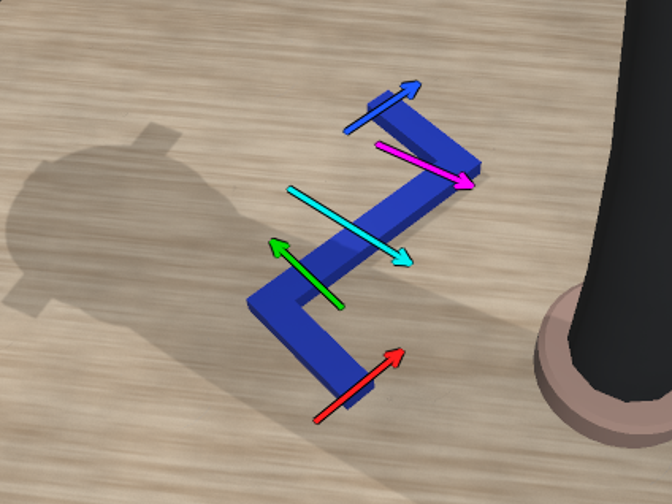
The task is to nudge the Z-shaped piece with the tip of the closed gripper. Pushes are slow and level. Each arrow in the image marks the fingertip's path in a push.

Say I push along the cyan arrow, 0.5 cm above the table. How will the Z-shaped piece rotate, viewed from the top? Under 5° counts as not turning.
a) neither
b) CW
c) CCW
c
